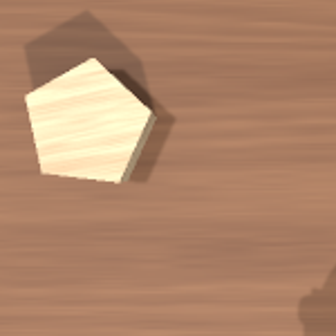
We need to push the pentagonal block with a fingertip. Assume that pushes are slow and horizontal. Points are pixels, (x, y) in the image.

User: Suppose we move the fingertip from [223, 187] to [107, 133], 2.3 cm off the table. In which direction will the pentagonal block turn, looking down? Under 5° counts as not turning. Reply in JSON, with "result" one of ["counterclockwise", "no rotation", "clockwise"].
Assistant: {"result": "no rotation"}

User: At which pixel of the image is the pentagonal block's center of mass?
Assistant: [92, 127]

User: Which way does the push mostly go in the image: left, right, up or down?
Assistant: left
